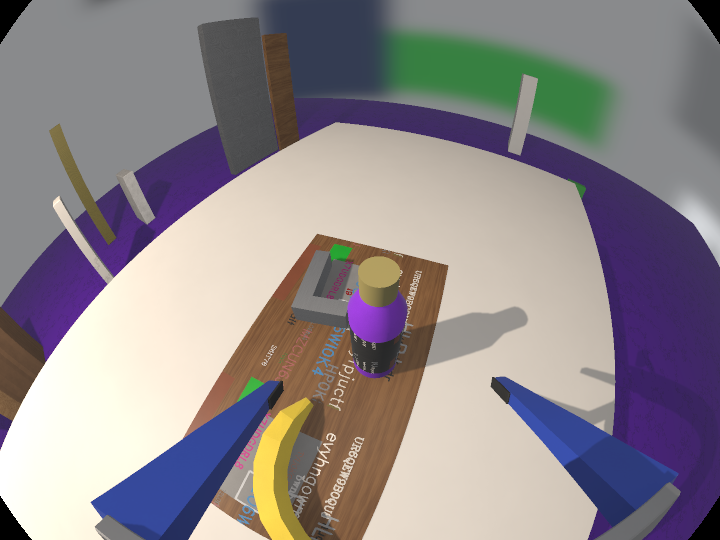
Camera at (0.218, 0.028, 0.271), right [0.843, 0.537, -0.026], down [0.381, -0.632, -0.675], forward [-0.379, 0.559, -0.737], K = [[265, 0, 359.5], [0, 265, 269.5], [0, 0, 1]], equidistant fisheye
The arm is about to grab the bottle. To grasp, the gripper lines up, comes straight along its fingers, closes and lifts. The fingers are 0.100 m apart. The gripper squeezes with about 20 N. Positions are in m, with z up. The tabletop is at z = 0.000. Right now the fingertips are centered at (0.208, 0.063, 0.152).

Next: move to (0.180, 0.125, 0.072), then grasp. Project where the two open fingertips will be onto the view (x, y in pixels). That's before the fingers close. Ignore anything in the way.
(331, 339) and (447, 337)

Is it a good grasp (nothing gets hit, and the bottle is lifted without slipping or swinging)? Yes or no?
No

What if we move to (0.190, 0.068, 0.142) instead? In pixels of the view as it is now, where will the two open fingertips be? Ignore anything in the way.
(269, 366) and (457, 367)

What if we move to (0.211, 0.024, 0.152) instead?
(237, 450) and (466, 457)

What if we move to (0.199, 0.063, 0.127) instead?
(282, 389) and (459, 389)

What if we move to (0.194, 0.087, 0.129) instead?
(301, 352) and (468, 350)
